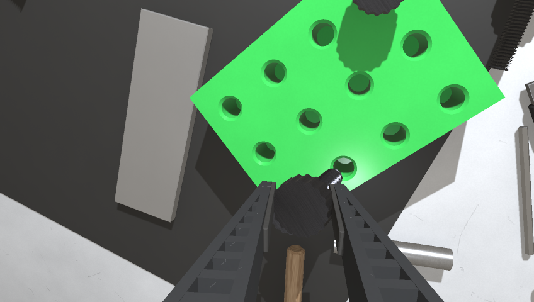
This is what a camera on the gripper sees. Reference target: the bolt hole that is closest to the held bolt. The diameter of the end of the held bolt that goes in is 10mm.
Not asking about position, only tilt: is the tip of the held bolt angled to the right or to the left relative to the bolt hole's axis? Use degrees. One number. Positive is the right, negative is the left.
13
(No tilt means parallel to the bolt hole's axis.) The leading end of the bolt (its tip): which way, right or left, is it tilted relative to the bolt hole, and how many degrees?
Right, 13°
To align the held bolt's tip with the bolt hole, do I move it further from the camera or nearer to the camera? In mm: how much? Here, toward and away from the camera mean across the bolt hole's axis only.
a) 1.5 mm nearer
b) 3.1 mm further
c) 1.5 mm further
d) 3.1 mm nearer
d
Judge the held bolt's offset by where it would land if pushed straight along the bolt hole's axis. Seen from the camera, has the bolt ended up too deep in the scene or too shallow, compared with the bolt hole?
Too deep
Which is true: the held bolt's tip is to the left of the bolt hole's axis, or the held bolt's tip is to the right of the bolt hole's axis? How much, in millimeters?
4.4 mm left
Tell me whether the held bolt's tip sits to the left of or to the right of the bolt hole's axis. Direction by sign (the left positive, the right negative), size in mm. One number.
4.4
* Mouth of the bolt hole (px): [343, 168]
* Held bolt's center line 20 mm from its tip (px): [320, 188]
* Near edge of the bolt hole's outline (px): [345, 158]
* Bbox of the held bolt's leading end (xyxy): [324, 168, 342, 186]
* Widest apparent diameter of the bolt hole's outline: 21 px
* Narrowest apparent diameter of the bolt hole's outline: 20 px
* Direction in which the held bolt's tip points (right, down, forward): [0.44, -0.21, 0.87]
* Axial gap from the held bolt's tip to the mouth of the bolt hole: 7.5 mm
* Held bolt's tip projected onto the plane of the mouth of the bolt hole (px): [334, 172]
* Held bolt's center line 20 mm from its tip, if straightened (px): [330, 191]
